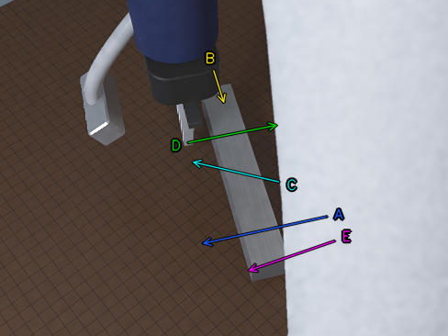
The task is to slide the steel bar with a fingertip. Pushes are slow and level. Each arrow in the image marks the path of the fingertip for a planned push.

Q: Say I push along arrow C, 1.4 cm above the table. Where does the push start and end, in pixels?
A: From [278, 181] to [193, 162]

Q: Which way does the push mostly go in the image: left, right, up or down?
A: left

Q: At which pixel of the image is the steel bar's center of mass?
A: [240, 174]

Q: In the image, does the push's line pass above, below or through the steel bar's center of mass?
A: Through it

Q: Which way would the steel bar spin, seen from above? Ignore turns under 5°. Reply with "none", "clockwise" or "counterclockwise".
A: none
